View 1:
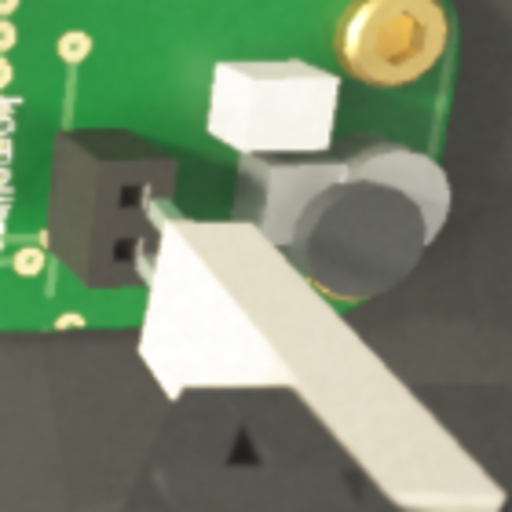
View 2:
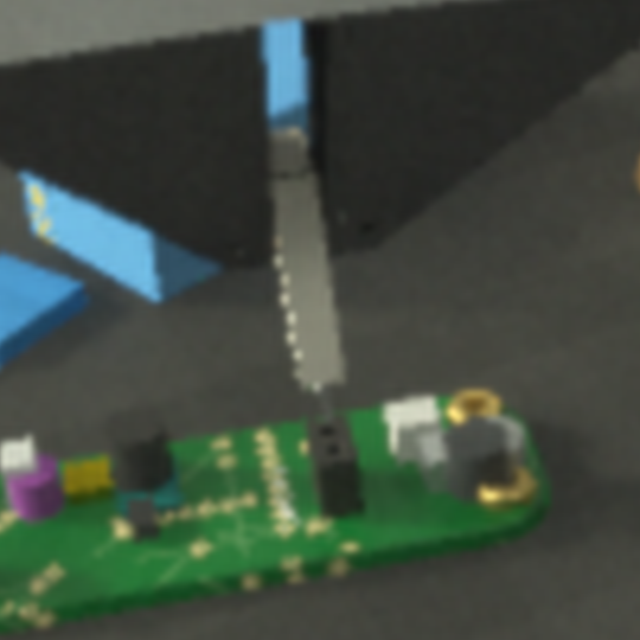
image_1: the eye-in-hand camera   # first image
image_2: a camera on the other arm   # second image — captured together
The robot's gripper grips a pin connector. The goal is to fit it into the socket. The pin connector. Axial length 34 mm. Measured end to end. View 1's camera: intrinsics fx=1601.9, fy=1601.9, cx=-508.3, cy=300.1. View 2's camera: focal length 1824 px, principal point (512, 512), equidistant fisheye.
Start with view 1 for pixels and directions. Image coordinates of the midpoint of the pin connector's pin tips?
(152, 234)
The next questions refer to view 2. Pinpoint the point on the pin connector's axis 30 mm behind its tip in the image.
(290, 184)
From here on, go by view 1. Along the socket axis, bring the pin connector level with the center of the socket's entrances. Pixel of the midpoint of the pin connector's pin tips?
(128, 215)
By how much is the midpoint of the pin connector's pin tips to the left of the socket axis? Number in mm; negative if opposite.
0.2
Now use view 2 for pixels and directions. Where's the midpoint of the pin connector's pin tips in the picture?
(325, 407)
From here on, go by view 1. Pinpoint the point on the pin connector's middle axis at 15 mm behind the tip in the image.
(248, 356)
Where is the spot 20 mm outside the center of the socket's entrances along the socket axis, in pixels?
(281, 345)
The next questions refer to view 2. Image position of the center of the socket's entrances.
(331, 438)
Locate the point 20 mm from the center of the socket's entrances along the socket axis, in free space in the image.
(315, 284)
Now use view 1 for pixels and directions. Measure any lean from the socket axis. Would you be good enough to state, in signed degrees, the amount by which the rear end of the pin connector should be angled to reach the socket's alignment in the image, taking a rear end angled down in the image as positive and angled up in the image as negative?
-7°
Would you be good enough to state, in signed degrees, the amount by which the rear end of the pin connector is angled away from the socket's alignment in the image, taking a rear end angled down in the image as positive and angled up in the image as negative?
+7°
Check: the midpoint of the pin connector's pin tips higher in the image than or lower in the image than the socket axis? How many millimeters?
higher, 0.6 mm
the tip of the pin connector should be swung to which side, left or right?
left
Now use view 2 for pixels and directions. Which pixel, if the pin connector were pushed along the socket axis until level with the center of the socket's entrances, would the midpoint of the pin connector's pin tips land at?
(328, 436)
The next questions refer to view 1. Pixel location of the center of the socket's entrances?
(130, 224)
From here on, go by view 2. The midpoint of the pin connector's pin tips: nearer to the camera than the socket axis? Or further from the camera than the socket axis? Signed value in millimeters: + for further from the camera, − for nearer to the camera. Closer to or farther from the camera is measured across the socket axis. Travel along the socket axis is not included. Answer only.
0.6
